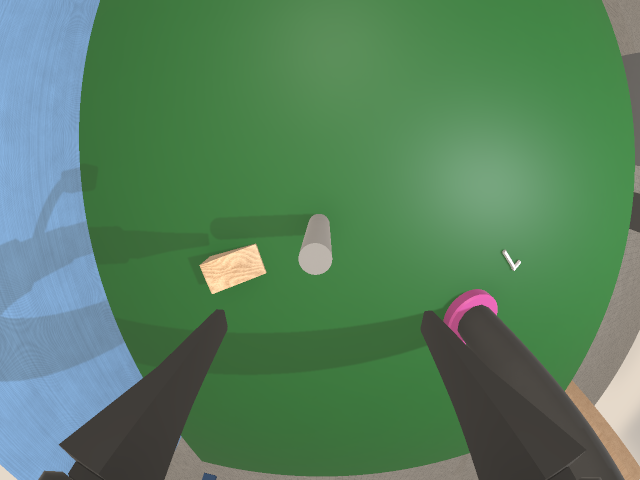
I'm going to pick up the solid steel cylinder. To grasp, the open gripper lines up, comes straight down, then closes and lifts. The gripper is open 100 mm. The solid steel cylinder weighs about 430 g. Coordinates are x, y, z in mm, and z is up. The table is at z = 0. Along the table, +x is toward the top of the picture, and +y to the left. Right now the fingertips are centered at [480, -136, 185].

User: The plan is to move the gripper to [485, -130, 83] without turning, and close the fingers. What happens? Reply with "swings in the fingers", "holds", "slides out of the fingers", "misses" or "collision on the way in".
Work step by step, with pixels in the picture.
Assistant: Open fingertips: [260, 247] and [375, 248]
Their height above the table: 83 mm
Way in: clear.
The fingers overlap it by 34 mm from their tips.
Width at the pads: 24 mm
Once gripped, the pads press on it head-on.
Weight: about 430 g
Center of mass: [317, 237], 3 mm horizontally from the middle of where it's gripped
The pads can hold that.
Answer: holds
